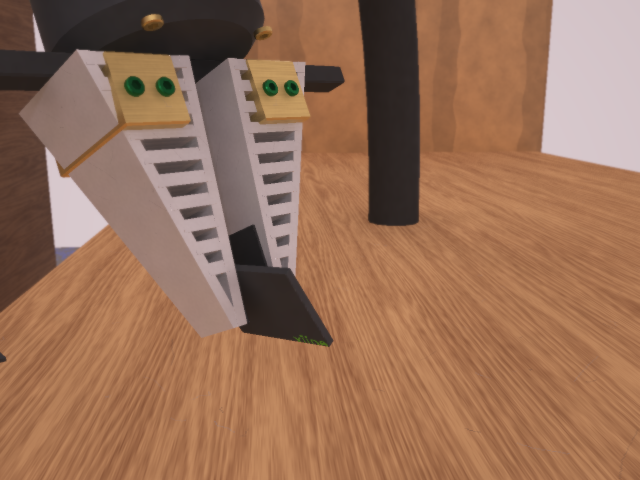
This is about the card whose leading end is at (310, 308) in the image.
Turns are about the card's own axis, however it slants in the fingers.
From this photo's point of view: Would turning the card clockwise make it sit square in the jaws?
Yes
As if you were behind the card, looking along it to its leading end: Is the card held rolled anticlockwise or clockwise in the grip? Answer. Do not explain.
Clockwise
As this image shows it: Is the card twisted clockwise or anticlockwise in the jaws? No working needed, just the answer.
Anticlockwise
